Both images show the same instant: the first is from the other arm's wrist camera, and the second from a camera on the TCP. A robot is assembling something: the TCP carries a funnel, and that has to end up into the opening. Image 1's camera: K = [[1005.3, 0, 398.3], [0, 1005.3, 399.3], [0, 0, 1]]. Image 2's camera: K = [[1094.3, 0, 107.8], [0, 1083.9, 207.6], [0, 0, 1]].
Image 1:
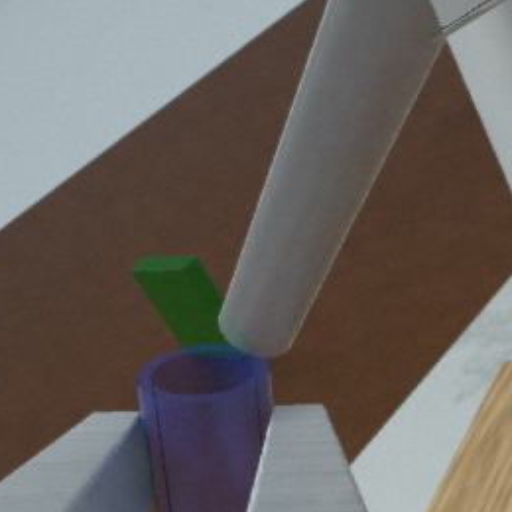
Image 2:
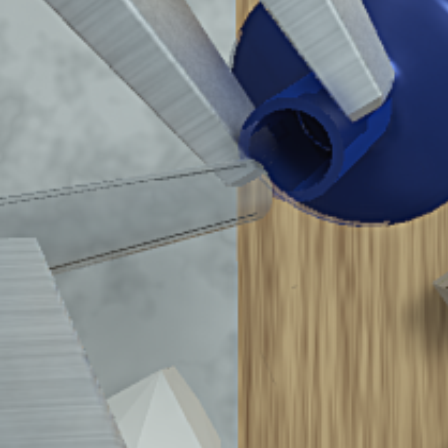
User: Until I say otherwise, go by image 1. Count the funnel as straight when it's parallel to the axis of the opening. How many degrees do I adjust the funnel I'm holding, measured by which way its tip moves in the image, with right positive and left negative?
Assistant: 20.0°

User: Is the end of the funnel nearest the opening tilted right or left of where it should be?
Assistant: left

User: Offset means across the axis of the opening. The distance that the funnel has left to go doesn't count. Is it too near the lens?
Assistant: No

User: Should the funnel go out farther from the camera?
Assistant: No

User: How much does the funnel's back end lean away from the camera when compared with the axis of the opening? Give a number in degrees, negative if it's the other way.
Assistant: -21.7

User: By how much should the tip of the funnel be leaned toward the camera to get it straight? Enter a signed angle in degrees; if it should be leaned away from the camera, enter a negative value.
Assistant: 21.7°

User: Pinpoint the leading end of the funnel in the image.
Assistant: (256, 329)

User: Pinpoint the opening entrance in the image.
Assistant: (203, 371)

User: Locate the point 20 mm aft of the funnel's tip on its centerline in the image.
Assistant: (310, 201)

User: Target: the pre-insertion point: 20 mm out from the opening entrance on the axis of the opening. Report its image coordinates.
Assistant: (185, 212)

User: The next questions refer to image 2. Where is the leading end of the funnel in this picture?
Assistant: (250, 189)

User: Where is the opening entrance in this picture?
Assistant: (290, 150)

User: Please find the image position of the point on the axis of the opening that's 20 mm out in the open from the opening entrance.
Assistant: (245, 186)

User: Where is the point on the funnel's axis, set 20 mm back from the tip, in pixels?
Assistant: (141, 212)

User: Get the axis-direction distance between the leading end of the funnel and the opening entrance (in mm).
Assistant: 4.6

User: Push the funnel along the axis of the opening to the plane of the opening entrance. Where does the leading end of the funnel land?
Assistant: (260, 181)

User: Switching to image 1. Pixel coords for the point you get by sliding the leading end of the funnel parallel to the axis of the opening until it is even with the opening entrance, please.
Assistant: (258, 363)
